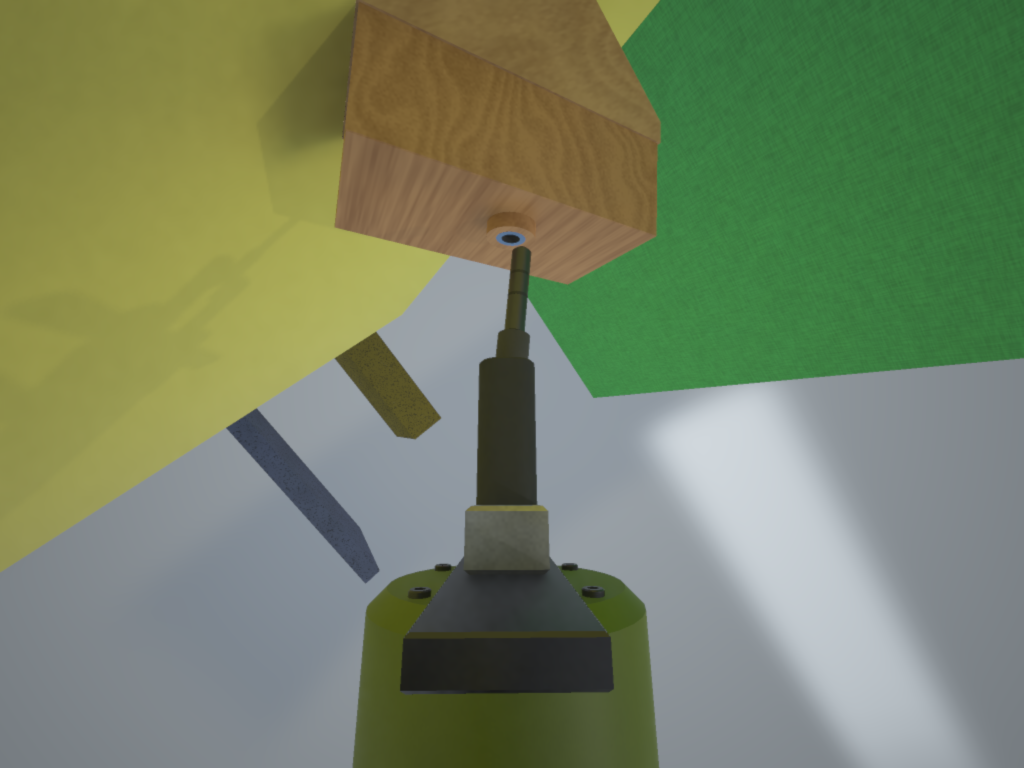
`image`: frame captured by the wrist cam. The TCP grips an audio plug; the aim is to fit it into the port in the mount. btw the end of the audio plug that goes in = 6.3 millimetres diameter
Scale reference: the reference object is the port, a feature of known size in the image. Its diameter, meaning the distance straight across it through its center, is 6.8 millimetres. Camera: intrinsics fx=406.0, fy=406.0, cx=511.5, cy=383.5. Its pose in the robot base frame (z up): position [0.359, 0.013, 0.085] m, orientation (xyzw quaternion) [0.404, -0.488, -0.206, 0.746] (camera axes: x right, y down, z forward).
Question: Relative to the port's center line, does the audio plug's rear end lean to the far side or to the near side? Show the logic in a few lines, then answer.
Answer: If it were straight, the audio plug would be seen about 65° from end-on
It's seen about 56° from end-on
Its rear end leans 65 - 56 = 9° to the near side, so its leading end points to the far side
Answer: near side
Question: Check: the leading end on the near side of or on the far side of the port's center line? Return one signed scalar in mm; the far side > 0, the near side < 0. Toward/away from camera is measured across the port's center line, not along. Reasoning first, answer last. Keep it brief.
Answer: Leading end at (521, 250), port at (510, 238)
Gap along the axis ≈ 10.8 mm
Pushed straight in, it lands at (523, 218)
Its miss has a component of 20.7 px to the near side
Scale that way ≈ 1.44 px/mm
Offset = 20.7 / 1.44 = 14.4 mm
Answer: -14.4
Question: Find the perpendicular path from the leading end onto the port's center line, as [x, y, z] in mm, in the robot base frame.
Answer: [-14.7, -1.8, 1.6]
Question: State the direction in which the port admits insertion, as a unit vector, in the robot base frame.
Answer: [0.00, -0.67, -0.74]
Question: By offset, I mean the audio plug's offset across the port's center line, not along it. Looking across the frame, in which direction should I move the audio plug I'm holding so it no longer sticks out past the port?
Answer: To the left.
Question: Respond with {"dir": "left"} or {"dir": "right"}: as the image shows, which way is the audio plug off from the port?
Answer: {"dir": "right"}
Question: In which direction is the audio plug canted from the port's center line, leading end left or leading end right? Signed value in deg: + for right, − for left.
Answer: 2
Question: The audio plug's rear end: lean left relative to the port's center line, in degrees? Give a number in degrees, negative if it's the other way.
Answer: 2
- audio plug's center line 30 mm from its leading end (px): (514, 335)
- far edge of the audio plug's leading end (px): (521, 254)
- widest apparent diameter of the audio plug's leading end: 14 px
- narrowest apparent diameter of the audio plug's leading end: 8 px
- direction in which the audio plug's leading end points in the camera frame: [0.09, -0.96, 0.27]
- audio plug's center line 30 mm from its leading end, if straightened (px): (517, 340)
